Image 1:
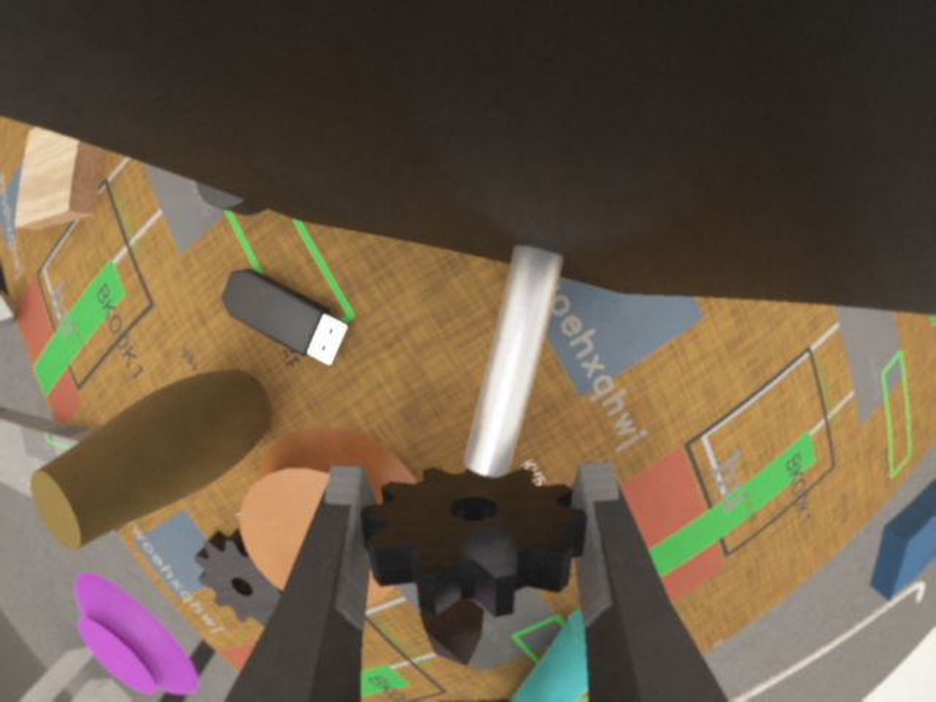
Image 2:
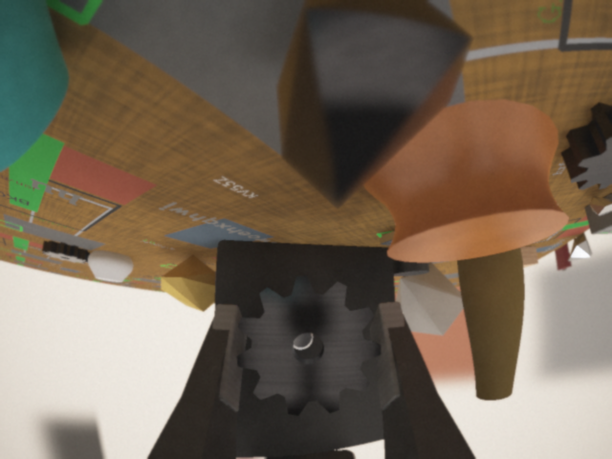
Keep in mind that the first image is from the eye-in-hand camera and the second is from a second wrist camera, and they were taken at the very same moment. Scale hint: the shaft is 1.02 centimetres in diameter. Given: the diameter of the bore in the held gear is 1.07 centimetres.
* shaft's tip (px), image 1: (485, 468)
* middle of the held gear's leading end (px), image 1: (473, 508)
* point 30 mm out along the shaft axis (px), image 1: (455, 573)
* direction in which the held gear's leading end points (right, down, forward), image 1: [-0.02, -0.99, -0.15]
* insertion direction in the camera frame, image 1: [0.22, -0.96, -0.14]
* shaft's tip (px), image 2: (301, 337)
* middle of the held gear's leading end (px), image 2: (308, 345)
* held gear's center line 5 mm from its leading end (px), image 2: (308, 346)
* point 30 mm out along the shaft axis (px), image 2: (323, 346)
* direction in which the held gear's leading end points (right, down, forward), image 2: [0.01, 0.30, 0.95]
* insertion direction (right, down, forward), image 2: [-0.23, 0.29, 0.93]
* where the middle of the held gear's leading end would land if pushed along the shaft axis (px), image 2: (302, 342)
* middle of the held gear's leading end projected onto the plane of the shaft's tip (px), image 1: (483, 471)
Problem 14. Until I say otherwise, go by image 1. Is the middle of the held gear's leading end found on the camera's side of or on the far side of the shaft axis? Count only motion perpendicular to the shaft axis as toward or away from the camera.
camera's side
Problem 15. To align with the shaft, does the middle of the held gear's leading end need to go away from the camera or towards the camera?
away
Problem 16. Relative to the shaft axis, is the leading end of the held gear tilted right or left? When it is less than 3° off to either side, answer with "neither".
left
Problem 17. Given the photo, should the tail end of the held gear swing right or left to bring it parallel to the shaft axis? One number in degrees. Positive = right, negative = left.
-14
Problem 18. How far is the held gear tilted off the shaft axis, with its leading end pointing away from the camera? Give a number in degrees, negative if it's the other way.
-2
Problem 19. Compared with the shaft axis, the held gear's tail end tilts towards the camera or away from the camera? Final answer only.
away
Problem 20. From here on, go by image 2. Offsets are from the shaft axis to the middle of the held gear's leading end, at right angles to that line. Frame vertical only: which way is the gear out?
Toward the bottom
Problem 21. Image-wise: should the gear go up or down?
Up
